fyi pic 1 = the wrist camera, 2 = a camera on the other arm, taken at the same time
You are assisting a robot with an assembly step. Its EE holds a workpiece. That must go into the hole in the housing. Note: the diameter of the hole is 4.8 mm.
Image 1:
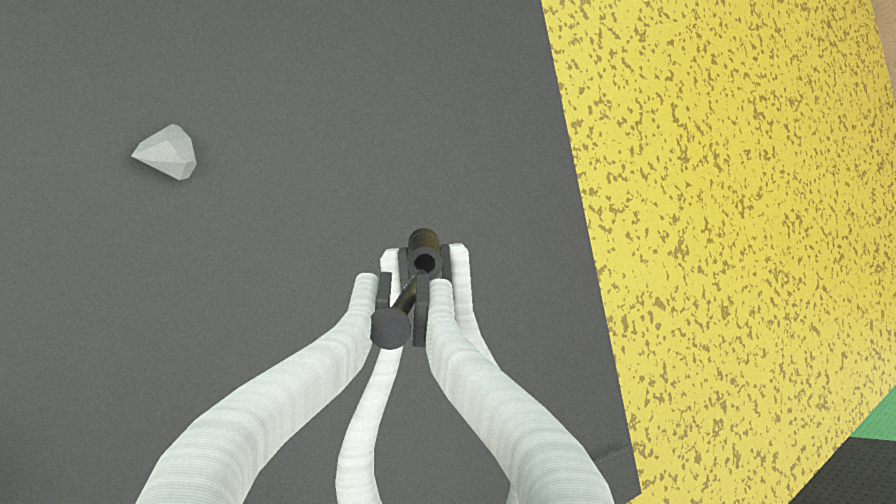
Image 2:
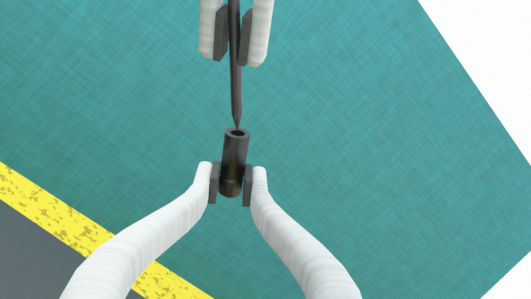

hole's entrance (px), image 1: (424, 263)
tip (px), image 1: (423, 271)
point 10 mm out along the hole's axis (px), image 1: (425, 274)
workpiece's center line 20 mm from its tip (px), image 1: (410, 293)
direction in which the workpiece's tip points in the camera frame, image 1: [0.11, -0.21, 0.97]
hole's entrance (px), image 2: (237, 132)
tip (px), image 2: (237, 129)
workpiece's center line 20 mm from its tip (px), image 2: (235, 68)
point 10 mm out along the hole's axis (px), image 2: (241, 104)
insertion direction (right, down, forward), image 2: [-0.16, 0.88, 0.45]
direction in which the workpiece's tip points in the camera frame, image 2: [0.00, 0.90, 0.43]
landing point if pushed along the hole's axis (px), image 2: (236, 134)
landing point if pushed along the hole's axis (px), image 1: (423, 269)

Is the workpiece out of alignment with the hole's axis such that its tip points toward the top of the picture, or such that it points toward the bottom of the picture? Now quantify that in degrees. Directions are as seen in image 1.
1° down

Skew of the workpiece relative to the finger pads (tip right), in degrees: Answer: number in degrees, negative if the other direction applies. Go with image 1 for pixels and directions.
9

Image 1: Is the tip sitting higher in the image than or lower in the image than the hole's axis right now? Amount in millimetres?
1.3 mm lower

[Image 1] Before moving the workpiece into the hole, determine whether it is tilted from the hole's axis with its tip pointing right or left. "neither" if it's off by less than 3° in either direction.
right
